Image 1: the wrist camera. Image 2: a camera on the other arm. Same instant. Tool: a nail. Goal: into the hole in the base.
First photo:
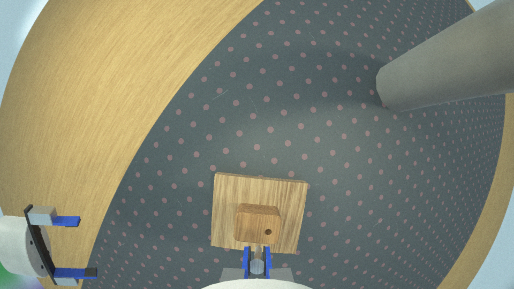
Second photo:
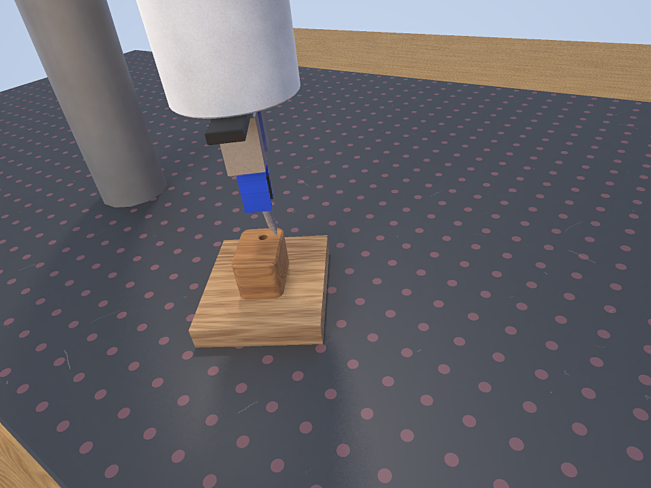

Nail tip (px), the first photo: (258, 245)
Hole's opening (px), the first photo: (268, 232)
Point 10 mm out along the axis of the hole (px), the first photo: (269, 237)
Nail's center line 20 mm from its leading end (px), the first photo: (258, 254)
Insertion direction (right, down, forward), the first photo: [0.00, 0.00, 1.00]
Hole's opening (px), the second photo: (263, 236)
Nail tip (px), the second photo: (276, 235)
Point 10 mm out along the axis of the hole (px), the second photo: (260, 225)
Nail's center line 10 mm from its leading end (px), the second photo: (272, 223)
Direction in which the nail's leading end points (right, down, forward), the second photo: [0.23, 0.75, 0.61]
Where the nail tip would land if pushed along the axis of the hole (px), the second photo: (278, 242)
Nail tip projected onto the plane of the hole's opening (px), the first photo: (258, 242)
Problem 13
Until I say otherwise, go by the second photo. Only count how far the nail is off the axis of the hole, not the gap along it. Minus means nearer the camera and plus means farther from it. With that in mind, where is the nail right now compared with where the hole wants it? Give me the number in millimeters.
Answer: -11 mm
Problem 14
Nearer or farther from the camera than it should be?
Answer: nearer
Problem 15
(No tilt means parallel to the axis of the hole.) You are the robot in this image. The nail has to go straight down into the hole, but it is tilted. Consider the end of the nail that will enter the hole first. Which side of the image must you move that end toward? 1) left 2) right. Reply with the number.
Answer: 1
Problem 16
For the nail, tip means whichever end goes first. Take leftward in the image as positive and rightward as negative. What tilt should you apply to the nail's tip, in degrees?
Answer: 8.5°
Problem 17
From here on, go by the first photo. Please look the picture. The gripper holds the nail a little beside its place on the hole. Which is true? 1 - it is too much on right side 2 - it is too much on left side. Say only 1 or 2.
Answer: 2
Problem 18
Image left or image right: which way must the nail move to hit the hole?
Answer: Image right
